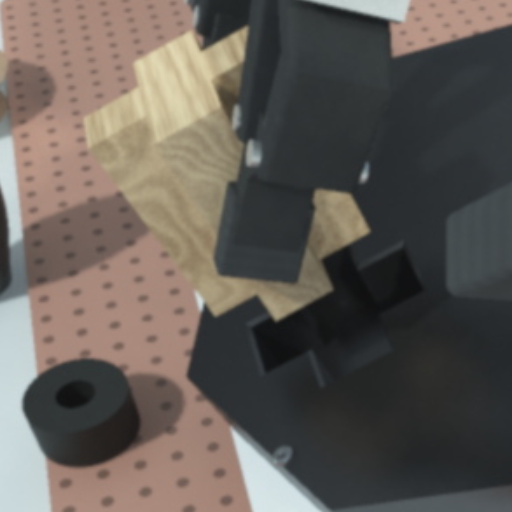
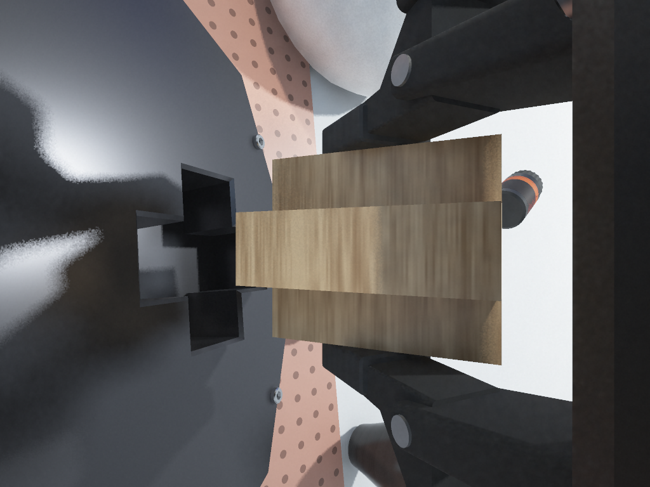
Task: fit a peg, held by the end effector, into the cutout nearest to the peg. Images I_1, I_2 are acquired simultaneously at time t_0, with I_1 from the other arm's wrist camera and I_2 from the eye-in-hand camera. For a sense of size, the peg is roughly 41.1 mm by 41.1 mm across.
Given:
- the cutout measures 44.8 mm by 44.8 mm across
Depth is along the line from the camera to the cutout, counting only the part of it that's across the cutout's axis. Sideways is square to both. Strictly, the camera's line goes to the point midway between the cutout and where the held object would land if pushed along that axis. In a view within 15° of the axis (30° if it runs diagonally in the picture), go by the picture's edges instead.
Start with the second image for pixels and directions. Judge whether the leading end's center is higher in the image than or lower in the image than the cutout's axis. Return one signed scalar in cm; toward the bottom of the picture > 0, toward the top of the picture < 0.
-0.04

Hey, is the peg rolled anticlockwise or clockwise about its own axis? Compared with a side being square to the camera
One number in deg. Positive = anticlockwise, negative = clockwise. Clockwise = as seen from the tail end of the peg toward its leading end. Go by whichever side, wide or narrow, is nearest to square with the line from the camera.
1

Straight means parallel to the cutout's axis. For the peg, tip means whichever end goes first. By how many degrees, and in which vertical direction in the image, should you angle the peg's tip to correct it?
6° down

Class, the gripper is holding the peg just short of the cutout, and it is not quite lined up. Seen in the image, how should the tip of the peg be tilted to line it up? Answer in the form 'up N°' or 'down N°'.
down 6°

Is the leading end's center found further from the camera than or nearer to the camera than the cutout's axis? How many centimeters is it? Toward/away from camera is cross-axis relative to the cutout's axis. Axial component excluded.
0.31 cm further

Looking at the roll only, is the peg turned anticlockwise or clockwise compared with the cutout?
anticlockwise

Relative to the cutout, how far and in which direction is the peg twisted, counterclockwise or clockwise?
It's twisted 2° counterclockwise.

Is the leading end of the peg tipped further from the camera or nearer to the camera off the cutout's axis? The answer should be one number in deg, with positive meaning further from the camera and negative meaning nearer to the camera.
1

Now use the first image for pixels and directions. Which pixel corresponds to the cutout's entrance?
(333, 306)

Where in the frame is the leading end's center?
(286, 258)

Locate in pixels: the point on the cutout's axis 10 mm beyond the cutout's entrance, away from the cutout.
(316, 280)

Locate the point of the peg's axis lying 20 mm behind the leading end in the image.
(243, 191)

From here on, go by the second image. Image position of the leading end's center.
(288, 247)

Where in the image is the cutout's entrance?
(214, 257)

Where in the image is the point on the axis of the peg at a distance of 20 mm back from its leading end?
(364, 248)

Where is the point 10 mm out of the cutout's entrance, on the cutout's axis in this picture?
(245, 254)

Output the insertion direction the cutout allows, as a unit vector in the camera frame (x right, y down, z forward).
[-0.90, 0.10, 0.42]

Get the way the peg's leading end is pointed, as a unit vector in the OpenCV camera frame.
[-0.91, 0.00, 0.43]

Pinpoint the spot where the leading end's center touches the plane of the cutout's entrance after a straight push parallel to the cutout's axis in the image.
(222, 255)

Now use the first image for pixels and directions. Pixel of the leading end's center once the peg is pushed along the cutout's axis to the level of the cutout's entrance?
(323, 314)

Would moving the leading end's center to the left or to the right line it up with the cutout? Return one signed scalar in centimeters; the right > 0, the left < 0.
0.31

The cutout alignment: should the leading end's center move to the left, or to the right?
right

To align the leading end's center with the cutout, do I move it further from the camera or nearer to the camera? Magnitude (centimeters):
0.02 cm further
